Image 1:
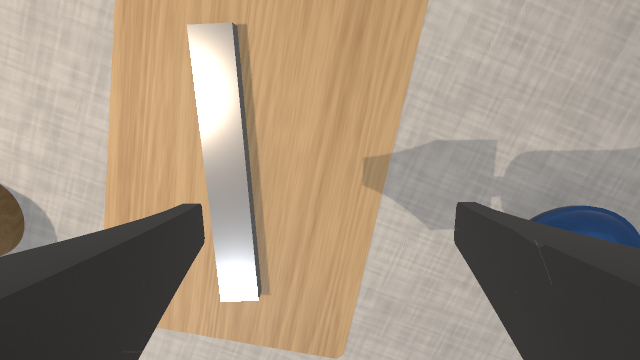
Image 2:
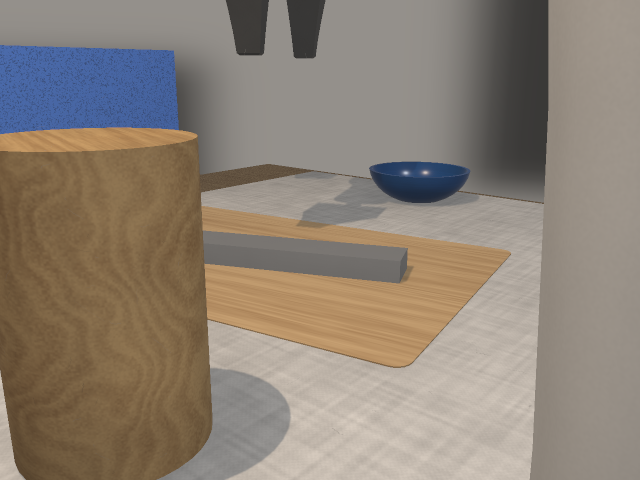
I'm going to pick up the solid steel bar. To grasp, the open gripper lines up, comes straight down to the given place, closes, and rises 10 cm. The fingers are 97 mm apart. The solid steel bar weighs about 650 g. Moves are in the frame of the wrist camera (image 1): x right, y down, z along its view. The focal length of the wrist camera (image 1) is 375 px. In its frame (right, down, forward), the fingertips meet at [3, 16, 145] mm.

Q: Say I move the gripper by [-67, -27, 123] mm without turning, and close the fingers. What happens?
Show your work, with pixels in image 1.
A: Open fingertips: [162, 164] and [297, 164]
Their height above the table: 10 mm
Way in: clear.
The fingers overlap it by 5 mm from their tips.
Width at the pads: 29 mm
Once gripped, the pads press on it head-on.
Weight: about 650 g
Center of mass: [228, 172], 7 mm horizontally from the middle of where it's gripped
The pads can hold that.
Answer: It's held firmly, and lifts cleanly.
